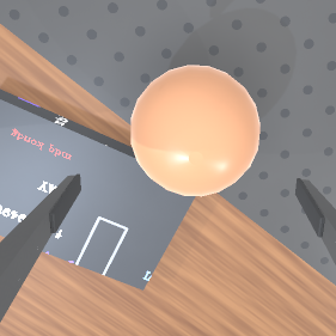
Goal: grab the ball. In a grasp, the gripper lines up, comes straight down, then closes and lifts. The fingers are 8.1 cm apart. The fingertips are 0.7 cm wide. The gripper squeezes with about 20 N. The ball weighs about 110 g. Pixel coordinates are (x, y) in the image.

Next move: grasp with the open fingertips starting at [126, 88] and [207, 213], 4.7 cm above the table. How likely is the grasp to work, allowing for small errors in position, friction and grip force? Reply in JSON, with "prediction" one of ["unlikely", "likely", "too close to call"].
{"prediction": "too close to call"}
